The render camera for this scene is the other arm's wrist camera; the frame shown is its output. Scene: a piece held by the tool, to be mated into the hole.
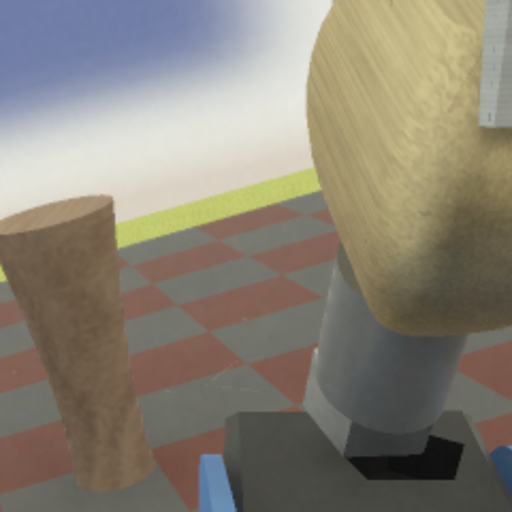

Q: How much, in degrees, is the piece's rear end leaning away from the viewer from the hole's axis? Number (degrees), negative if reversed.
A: -16
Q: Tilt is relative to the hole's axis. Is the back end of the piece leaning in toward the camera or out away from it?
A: toward
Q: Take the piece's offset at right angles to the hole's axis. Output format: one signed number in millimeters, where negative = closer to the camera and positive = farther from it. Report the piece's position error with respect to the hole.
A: 1.6
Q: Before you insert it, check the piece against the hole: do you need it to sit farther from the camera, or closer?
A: Closer
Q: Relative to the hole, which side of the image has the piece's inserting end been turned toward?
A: Left
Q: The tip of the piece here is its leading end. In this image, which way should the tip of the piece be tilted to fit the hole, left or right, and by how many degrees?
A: Right, 8 degrees
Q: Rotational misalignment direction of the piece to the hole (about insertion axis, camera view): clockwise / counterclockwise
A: counterclockwise
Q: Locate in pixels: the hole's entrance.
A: (401, 453)
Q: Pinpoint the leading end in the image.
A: (368, 420)
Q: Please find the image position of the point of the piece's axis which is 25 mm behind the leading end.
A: (407, 273)
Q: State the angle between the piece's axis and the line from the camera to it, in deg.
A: 50
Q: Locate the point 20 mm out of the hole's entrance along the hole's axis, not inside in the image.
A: (415, 321)
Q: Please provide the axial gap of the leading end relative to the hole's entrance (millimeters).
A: 4.2
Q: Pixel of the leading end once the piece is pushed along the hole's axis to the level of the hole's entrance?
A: (366, 446)
